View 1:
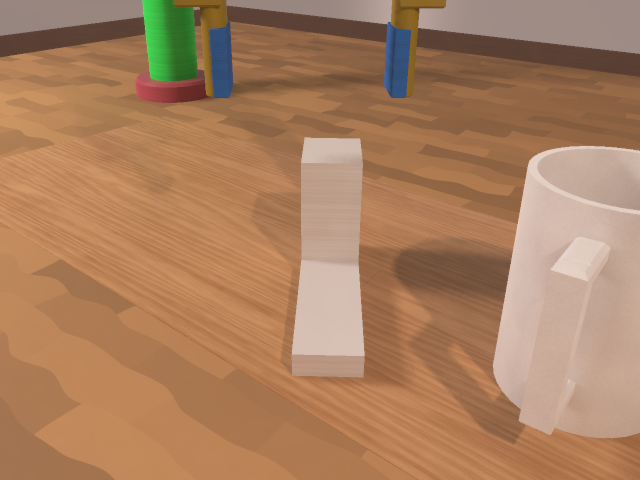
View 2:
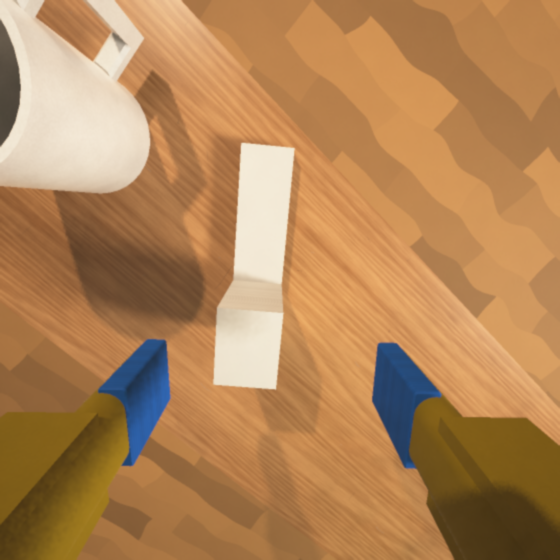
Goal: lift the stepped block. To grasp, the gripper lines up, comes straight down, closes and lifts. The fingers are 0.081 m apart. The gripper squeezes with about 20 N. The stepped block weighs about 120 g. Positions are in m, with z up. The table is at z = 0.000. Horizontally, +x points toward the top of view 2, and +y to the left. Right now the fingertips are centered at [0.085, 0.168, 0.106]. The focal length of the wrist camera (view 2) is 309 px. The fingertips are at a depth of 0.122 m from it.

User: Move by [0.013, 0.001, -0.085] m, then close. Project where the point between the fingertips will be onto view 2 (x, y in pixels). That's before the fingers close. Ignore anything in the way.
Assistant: [272, 285]

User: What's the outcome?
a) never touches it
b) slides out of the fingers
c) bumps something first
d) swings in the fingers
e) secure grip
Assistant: e

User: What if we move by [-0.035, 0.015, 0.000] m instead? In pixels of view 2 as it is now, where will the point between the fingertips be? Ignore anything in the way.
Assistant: [237, 447]

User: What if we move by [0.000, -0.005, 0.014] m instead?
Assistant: [284, 392]

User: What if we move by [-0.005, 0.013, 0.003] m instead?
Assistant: [237, 388]

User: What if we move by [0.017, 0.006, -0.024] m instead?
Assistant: [259, 311]
